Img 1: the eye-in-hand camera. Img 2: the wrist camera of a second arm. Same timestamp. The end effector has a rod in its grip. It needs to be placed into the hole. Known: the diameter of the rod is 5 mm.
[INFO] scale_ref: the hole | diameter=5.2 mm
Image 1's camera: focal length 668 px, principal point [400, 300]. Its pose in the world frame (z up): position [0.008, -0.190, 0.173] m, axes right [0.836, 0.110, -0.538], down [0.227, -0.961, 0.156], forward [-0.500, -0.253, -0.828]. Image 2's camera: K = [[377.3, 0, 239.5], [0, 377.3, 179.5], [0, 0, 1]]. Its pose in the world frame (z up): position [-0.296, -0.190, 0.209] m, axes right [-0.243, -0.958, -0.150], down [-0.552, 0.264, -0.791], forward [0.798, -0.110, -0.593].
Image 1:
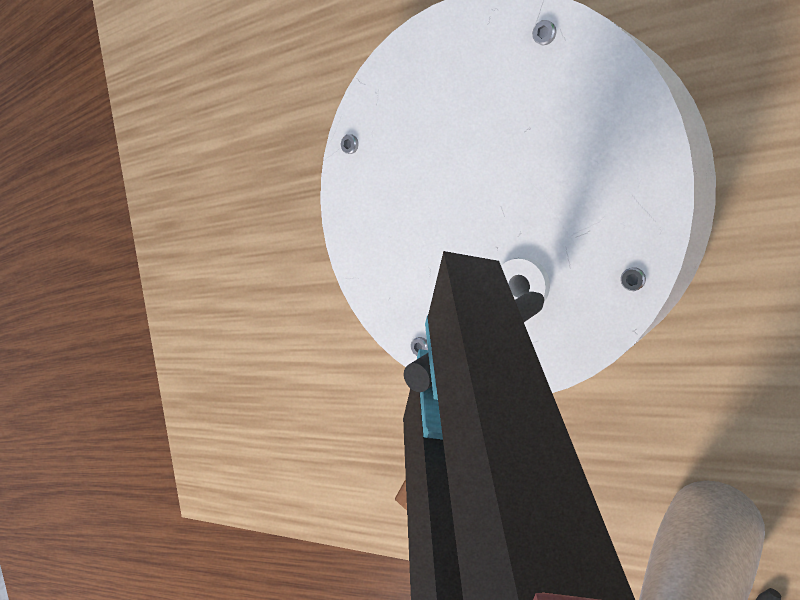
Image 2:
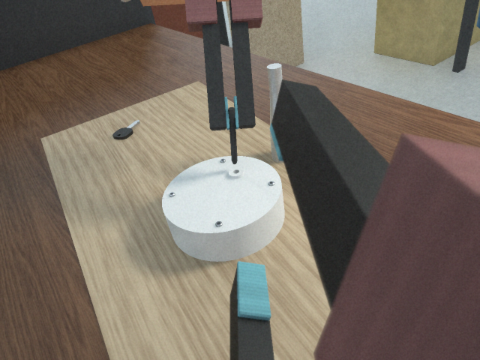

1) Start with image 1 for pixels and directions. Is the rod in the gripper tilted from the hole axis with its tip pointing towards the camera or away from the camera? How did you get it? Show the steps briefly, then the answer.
If it were straight, the rod would be seen about 23° from end-on
It's seen about 28° from end-on
Its tail end leans 28 - 23 = 5° away from the camera, so its tip points towards the camera
=> Towards

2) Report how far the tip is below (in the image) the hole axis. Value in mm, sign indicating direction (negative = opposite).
+4.2

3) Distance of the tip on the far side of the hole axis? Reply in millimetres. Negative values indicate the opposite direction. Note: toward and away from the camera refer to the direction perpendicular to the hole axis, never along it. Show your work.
Image 1: tip at [537, 299], hole at [519, 286]
Image 2: tip at [234, 163], hole at [236, 171]
Let g be the gap along the axis, d the offset away from image 1's camera, and s the offset downward in image 1
s ≈ 4.2 mm
In image 1 it looks -2.9 mm out along the axis: 0.41 g + 0.91 d - 0.03 s = -2.9
In image 2 it looks 6.9 mm out along the axis: 0.82 g - 0.44 d + 0.37 s = 6.9
Solving: g = 3.9 mm, d = -4.8 mm
=> -4.8
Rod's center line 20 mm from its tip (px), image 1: [497, 325]
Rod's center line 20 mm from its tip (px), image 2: [233, 142]
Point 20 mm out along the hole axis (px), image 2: [232, 151]
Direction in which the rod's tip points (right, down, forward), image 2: [0.04, 0.81, 0.59]
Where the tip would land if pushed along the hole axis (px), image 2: [235, 167]
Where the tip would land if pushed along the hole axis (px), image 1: [544, 296]

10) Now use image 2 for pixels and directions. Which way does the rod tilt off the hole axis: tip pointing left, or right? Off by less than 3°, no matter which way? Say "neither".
Left

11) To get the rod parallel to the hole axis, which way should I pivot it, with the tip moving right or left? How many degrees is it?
6° right
